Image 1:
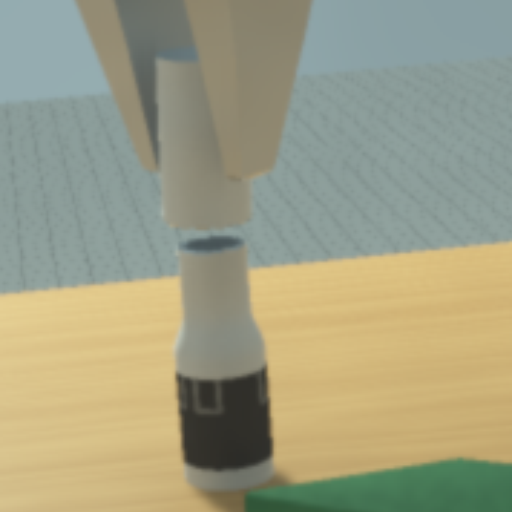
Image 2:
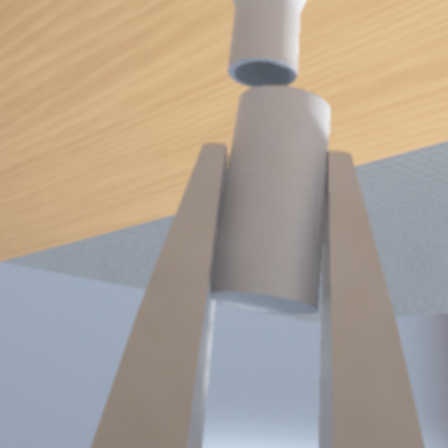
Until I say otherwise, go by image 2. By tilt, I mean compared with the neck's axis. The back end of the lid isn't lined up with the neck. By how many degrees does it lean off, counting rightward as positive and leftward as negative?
-3.4°
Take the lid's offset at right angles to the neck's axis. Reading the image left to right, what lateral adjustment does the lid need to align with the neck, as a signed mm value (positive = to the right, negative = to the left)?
-4.4 mm
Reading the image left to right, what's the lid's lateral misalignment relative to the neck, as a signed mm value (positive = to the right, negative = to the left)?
+4.4 mm
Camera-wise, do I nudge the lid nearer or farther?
nearer
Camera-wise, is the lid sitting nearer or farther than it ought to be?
farther
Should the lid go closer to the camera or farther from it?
Closer
